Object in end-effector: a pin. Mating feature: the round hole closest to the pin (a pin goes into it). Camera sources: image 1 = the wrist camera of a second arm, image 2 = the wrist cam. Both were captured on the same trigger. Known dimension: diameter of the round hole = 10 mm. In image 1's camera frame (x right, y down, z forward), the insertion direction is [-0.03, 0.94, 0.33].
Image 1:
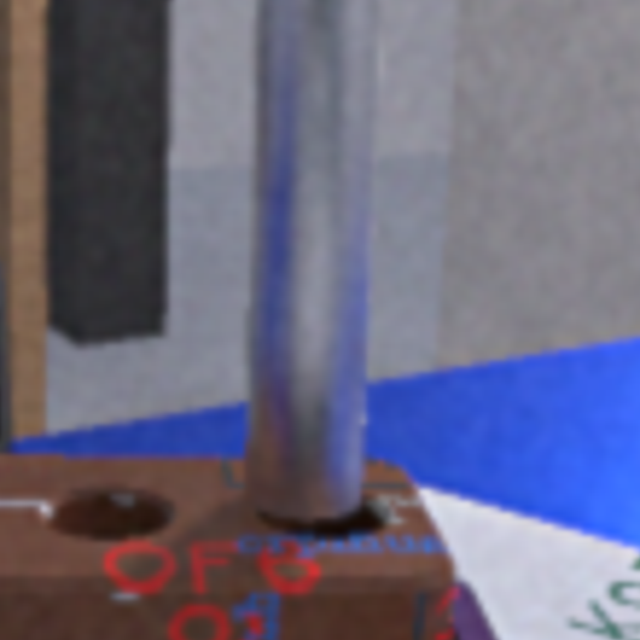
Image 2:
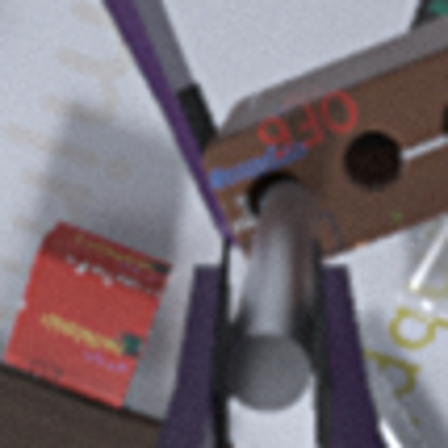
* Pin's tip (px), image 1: [302, 496]
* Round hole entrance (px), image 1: [324, 512]
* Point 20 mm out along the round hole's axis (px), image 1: [337, 274]
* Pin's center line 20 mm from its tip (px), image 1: [311, 262]
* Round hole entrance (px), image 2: [275, 198]
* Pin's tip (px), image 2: [290, 210]
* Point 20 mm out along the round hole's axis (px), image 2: [266, 233]
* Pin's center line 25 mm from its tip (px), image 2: [283, 258]
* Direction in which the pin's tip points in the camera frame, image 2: [0.00, -0.22, 0.98]
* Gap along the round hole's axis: 0.2 mm
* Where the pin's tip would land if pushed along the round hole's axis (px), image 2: [290, 210]
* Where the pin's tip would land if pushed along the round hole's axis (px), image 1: [302, 499]
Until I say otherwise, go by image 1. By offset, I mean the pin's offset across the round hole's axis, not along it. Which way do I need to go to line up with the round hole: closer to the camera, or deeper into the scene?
Closer to the camera.
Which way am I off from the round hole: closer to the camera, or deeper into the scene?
Deeper into the scene.
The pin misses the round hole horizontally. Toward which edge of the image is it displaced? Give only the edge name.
left
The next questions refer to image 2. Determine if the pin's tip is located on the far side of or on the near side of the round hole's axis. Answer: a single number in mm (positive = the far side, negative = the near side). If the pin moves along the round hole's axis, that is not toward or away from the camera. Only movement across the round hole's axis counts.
1.4
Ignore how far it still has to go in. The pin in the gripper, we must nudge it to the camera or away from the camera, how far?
To the camera, 1.4 mm.
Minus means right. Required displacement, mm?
2.8 mm
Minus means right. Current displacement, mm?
-2.8 mm
